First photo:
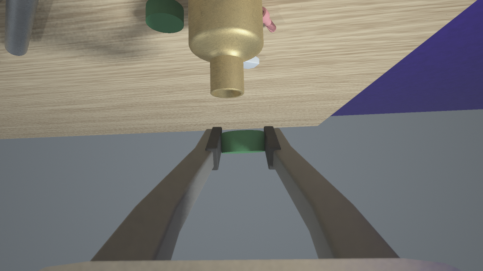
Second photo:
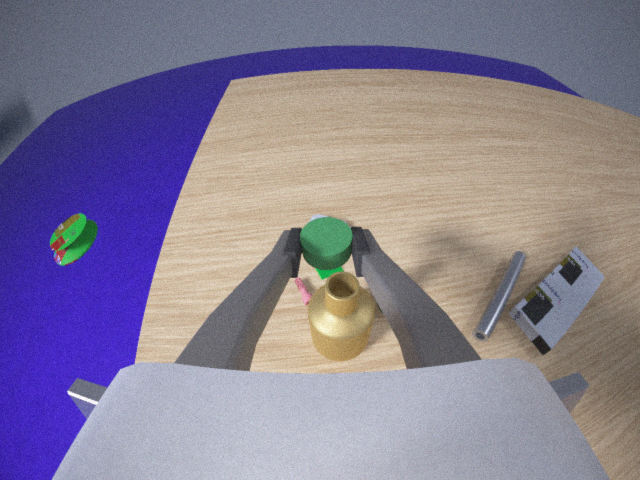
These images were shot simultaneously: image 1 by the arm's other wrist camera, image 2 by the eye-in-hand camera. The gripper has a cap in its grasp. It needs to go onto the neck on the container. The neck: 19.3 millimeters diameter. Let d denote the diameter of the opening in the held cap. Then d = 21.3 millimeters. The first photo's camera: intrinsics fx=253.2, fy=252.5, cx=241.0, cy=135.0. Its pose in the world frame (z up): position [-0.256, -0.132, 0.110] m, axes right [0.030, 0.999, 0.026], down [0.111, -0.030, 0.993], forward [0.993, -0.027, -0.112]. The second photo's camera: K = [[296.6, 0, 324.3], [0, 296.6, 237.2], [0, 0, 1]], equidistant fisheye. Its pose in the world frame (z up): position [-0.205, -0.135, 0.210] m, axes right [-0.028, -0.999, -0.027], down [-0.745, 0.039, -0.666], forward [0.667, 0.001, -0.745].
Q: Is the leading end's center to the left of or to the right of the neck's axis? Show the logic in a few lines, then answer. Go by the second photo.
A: Leading end at (326, 250), neck at (342, 285)
Gap along the axis ≈ 21.7 mm
Pushed straight on, it lands at (327, 274)
Its miss has a component of 14.6 px to the left
Scale that way ≈ 1.77 px/mm
Offset = 14.6 / 1.77 = 8.2 mm
Final answer: left
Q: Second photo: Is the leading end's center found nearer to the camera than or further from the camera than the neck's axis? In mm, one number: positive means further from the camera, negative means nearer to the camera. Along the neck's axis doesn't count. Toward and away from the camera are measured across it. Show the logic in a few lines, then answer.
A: The second photo: leading end at (326, 250), neck at (342, 285)
The first photo: leading end at (242, 132), neck at (227, 94)
Let g be the gap along the axis, d the offset away from the second photo's camera, and s the offset to the right in the second photo
s ≈ -8.3 mm
In the second photo it looks 17.6 mm out along the axis: 0.54 g + 0.84 d + 0.04 s = 17.6
In the first photo it looks 22.8 mm out along the axis: 0.96 g + 0.27 d + 0.01 s = 22.8
Solving: g = 21.8 mm, d = 7.4 mm
Final answer: 7.4
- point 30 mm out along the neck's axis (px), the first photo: (228, 146)
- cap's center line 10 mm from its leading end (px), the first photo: (243, 149)
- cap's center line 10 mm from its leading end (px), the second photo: (326, 237)
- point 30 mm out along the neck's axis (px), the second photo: (343, 251)
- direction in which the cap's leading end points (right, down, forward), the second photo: [0.04, 0.66, 0.75]
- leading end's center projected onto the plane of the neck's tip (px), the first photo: (241, 97)
